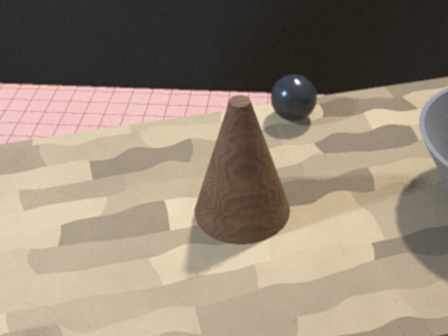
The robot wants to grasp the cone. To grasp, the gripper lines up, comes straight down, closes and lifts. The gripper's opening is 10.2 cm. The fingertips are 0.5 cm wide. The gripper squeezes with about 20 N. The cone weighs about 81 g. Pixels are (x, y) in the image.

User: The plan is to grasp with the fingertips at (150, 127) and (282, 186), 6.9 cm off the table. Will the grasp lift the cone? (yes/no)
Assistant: no
